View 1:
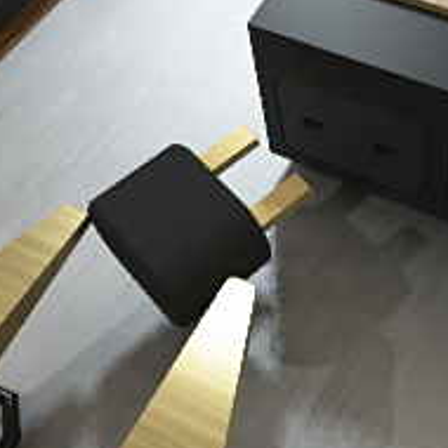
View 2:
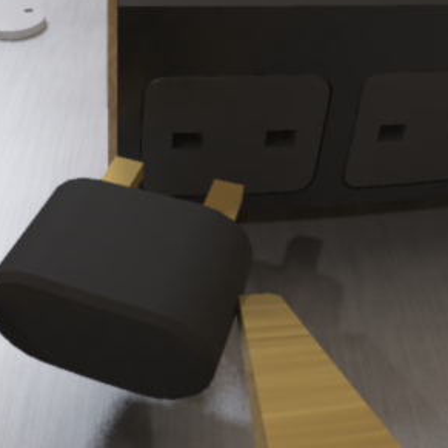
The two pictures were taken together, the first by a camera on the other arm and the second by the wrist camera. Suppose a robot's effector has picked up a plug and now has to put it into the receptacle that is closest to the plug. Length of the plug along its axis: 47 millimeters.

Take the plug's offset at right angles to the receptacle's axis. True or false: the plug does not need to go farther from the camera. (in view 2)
False
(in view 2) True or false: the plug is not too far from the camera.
True
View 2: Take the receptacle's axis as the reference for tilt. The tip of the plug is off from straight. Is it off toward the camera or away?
away
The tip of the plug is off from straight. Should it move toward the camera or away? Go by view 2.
toward
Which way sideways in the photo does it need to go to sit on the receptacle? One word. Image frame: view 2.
right
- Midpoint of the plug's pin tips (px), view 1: (278, 157)
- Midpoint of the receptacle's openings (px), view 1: (349, 138)
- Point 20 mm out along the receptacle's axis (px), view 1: (315, 195)
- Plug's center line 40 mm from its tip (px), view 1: (155, 249)
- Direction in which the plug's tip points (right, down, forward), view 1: [0.75, -0.54, 0.39]
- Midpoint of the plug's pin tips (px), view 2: (178, 177)
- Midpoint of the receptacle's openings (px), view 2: (234, 139)
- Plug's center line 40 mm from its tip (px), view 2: (106, 314)
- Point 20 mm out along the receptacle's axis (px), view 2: (248, 196)
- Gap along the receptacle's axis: 14.1 mm
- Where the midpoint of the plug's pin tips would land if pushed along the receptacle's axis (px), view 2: (173, 137)
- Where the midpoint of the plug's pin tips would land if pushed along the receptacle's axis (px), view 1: (302, 118)
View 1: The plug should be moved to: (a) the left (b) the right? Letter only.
b
